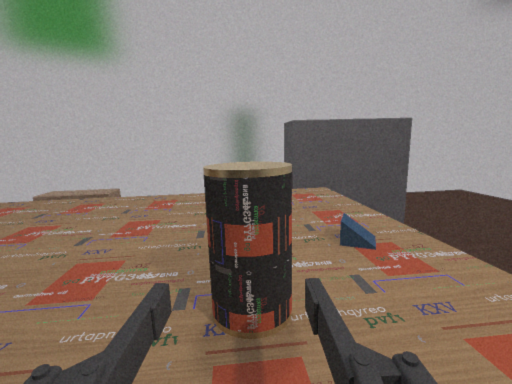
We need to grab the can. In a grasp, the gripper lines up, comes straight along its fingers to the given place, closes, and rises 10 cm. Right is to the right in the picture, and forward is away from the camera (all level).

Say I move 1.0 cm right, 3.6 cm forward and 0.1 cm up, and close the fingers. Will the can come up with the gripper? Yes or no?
No
